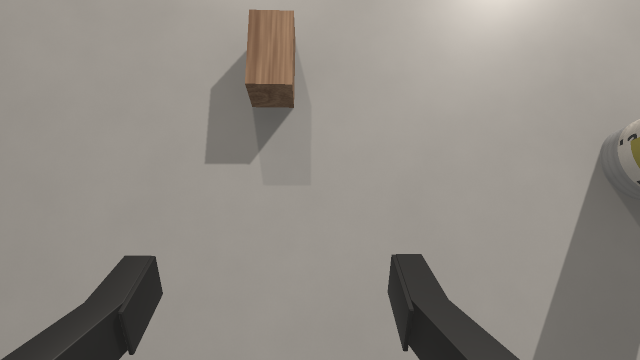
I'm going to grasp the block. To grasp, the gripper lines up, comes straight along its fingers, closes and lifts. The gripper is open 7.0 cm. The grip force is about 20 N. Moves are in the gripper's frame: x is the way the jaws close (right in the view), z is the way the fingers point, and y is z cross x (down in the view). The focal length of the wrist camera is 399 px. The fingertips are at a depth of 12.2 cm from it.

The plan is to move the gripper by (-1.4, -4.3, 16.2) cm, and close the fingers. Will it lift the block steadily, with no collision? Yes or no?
Yes

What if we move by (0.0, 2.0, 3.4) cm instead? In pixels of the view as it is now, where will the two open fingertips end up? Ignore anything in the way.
(195, 260) and (369, 259)

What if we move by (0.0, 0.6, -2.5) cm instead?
(129, 357) and (405, 354)
